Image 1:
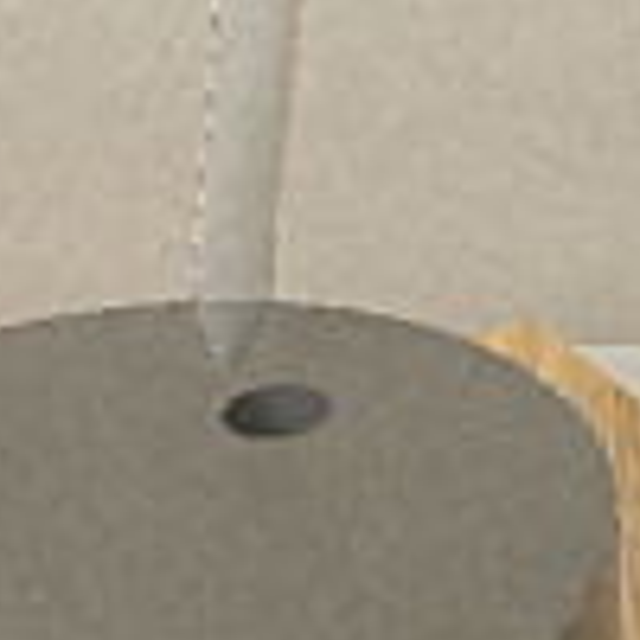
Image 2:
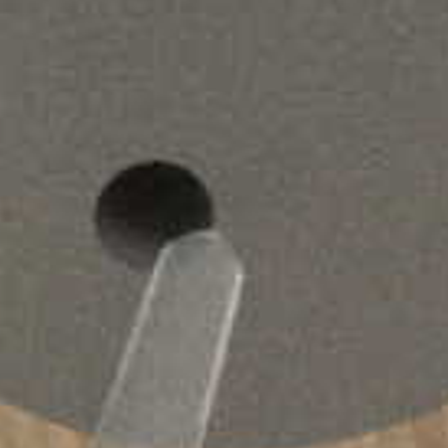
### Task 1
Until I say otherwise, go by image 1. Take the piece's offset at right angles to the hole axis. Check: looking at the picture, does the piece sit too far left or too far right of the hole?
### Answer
Too far left

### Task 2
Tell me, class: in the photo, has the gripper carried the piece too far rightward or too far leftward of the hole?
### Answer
It has carried it too far leftward.

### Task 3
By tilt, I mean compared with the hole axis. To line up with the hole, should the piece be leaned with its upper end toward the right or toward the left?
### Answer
Its upper end should be leaned toward the left.

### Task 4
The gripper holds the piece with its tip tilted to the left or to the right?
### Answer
The tip is tilted to the left.

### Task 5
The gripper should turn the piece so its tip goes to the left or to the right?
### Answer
So the tip goes to the right.

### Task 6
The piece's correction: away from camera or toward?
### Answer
Toward the camera.

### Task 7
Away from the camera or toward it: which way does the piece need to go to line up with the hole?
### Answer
toward
